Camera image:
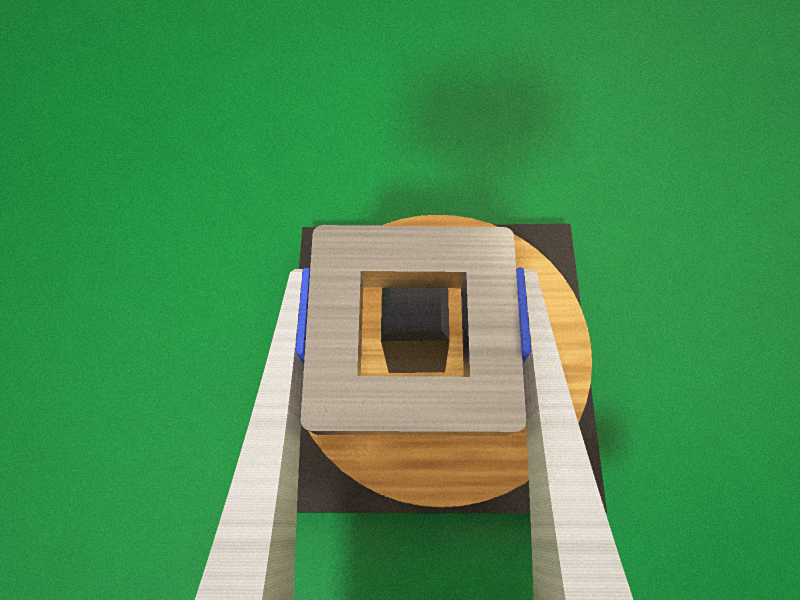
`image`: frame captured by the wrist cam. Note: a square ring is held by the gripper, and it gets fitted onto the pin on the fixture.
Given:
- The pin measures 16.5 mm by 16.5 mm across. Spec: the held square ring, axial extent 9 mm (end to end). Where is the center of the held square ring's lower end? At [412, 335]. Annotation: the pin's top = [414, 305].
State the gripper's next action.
Tilt the square ring's back end 3° left and 3° away from the camera, pivoting on its bottom. Shift the square ring 12.1 mm away from the camera. Then push it straight on.
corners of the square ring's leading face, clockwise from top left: [319, 244], [504, 246], [515, 436], [308, 435]
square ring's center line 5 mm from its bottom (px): [413, 328]
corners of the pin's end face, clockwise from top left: [389, 282], [440, 281], [441, 329], [388, 330]
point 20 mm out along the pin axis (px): [413, 270]
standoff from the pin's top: 14.0 mm
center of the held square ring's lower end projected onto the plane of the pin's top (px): [413, 354]
